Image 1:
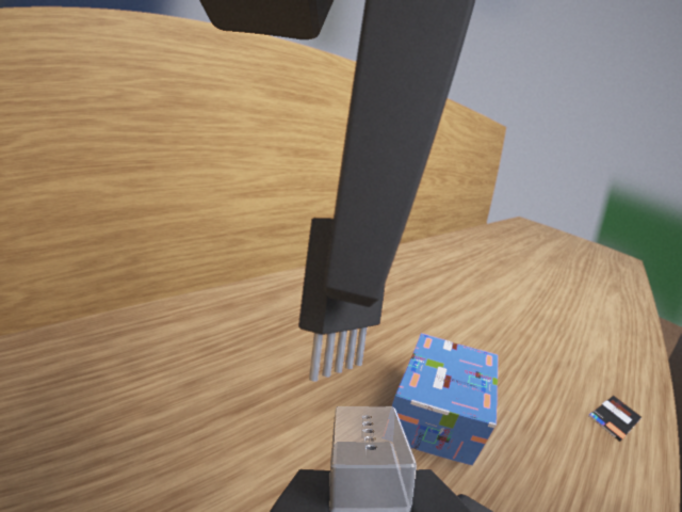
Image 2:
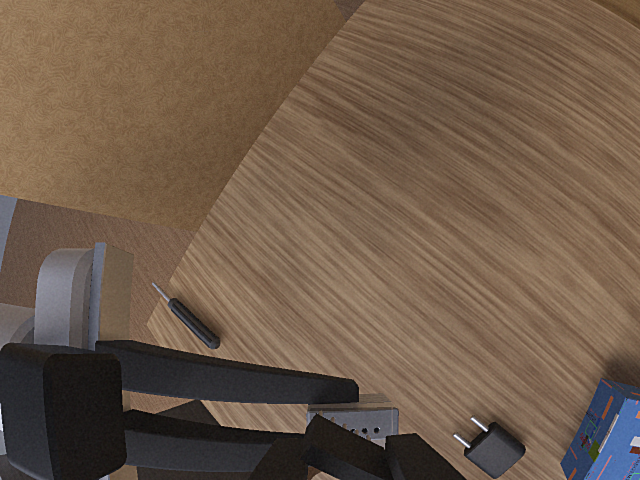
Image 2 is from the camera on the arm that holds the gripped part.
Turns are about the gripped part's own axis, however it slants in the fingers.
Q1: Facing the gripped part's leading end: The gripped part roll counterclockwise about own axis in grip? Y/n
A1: yes
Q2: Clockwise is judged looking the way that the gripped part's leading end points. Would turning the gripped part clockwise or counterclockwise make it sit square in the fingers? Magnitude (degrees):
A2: counterclockwise, 31°
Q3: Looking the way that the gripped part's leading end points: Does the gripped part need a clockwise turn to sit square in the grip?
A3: no
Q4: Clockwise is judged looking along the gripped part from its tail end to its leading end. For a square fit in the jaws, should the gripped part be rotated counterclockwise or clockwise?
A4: counterclockwise
